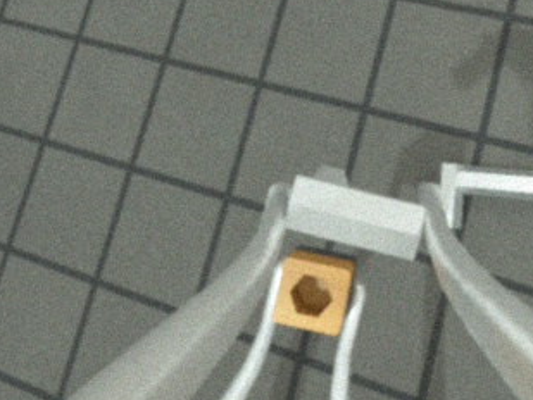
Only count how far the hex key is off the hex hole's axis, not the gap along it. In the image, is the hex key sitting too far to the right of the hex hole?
Yes
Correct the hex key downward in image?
Yes
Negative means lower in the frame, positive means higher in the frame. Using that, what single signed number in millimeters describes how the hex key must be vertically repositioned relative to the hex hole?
-24 mm
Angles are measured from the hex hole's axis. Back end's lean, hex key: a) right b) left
a
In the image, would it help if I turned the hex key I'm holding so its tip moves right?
Yes
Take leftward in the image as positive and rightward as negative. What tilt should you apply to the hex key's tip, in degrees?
-4.2°
